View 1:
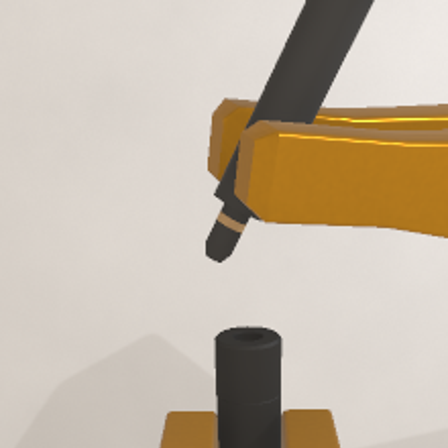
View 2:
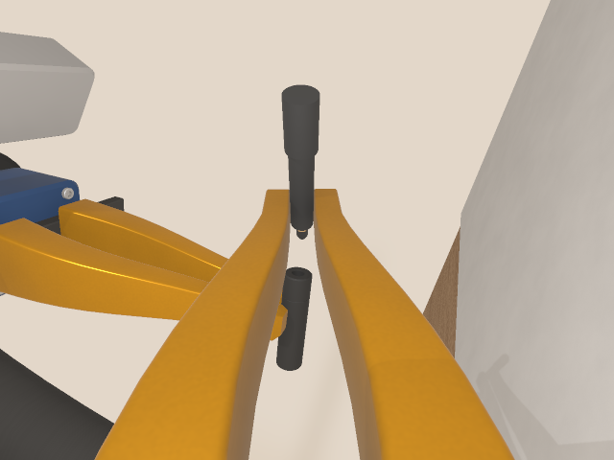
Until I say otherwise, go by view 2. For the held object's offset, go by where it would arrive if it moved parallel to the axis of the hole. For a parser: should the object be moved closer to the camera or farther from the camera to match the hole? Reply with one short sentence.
It should be moved closer to the camera.
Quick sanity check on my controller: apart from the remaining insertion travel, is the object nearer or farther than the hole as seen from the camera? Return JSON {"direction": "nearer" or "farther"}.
{"direction": "farther"}
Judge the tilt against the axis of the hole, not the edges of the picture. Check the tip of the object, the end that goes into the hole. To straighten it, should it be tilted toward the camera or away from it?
Toward the camera
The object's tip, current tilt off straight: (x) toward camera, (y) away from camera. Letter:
y
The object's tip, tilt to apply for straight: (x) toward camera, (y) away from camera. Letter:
x
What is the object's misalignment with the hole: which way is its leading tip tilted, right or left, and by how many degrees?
Right, 4 degrees
